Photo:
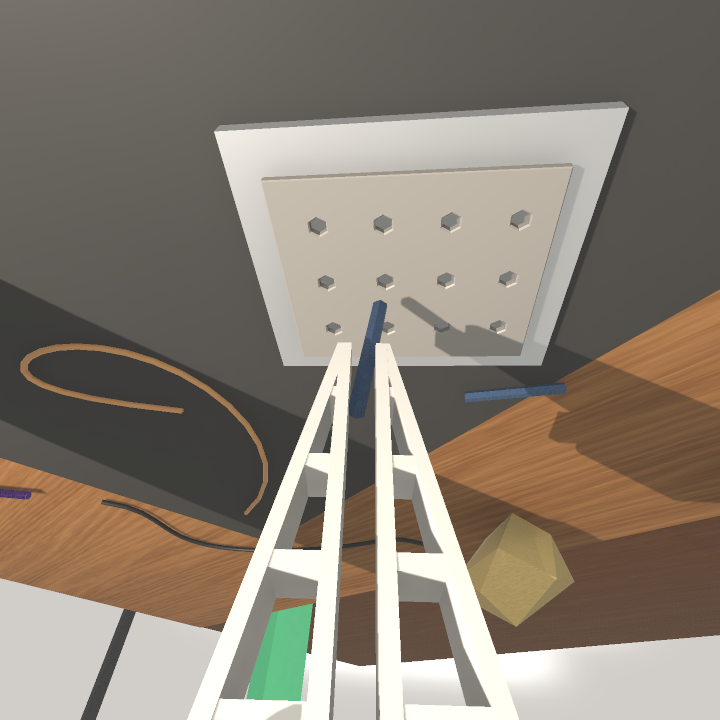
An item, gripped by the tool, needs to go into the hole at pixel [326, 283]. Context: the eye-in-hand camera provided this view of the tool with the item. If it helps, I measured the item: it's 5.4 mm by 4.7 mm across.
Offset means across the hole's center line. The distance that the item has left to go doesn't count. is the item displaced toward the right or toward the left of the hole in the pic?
toward the right
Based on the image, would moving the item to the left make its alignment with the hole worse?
No
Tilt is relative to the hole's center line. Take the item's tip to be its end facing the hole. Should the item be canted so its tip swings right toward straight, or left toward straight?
Left
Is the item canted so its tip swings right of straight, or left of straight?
Right
